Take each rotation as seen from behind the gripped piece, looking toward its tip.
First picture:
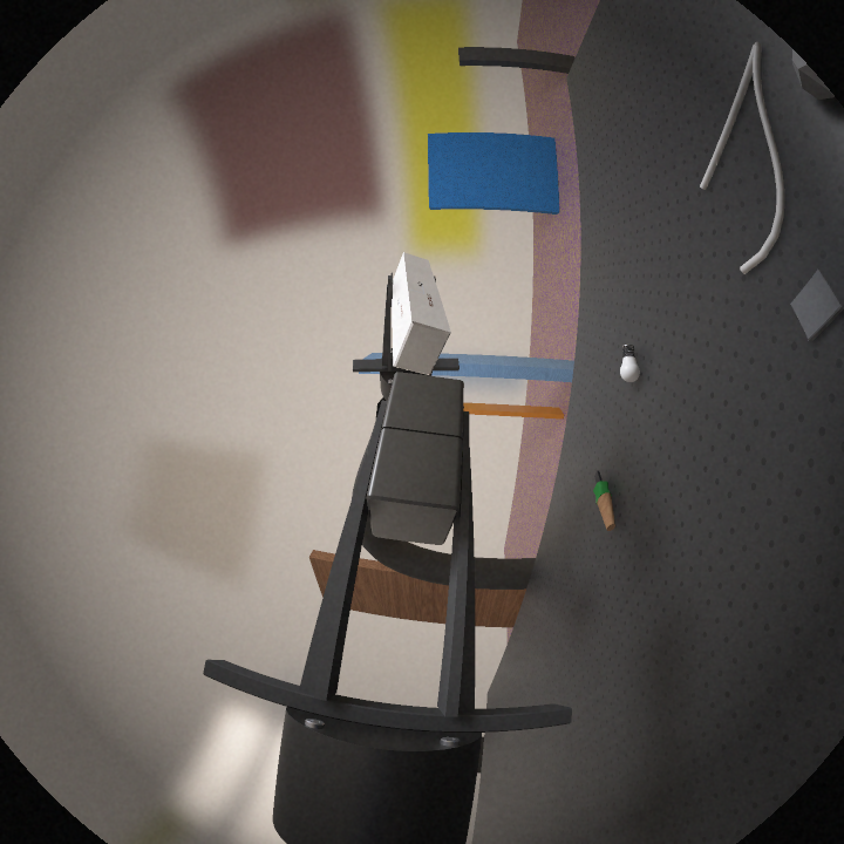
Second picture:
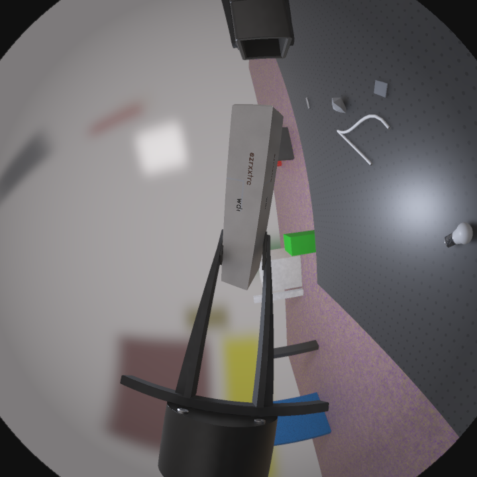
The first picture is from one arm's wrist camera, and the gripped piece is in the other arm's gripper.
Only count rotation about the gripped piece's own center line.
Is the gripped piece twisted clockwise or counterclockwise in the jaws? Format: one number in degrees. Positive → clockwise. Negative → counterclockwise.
-18
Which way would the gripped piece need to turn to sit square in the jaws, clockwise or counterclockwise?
clockwise
